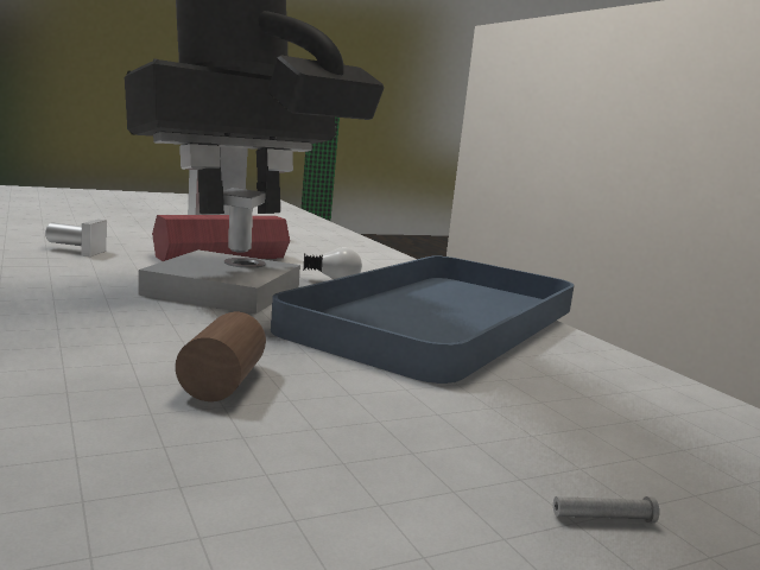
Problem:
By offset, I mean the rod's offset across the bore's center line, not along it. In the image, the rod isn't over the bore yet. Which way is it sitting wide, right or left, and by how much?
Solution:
Left, 4 mm

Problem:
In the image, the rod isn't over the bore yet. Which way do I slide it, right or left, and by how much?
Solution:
Right, 4 mm
